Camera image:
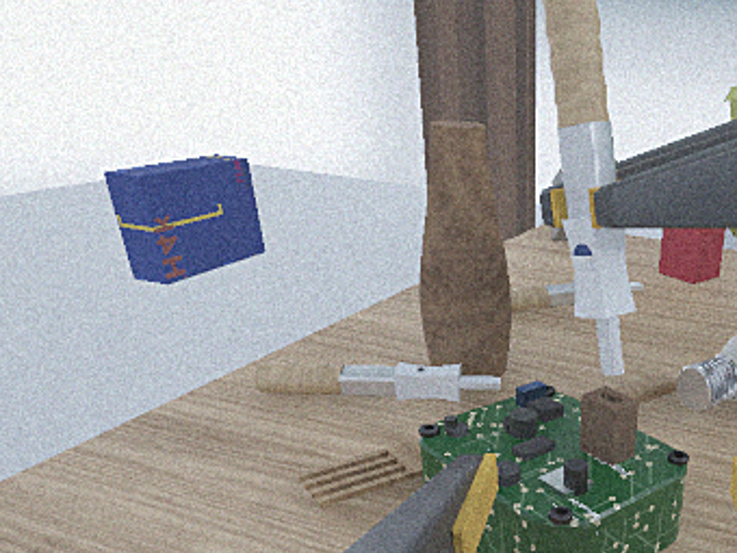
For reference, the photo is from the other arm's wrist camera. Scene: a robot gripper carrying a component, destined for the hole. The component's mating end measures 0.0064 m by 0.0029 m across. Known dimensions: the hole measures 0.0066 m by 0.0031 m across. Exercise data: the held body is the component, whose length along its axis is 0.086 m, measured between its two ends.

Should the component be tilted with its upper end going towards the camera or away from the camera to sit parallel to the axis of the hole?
towards

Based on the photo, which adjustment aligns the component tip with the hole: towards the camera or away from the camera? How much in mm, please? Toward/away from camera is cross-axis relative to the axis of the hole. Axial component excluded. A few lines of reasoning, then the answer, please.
Bottom at (612, 373), hole at (610, 398)
Gap along the axis ≈ 6.8 mm
Pushed straight in, it lands at (610, 398)
Its miss has a component of 0.0 px away from the camera
Scale that way ≈ 1.63 px/mm
Offset = 0.0 / 1.63 = 0.0 mm
=> 0.0 mm

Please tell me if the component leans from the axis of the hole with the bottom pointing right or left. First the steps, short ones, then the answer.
Bottom at (612, 373)
50 mm back along its center line: (587, 159)
If it were straight, that would be at (625, 160)
The difference has a component of 39.0 px left
At about 4.48 px/mm, that's 39.0 / 4.48 = 8.7 mm
Its upper end leans asin(8.7 / 50) = 10° that way, so its bottom points right
=> right

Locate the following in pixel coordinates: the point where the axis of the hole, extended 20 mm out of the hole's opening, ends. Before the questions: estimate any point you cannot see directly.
(615, 323)
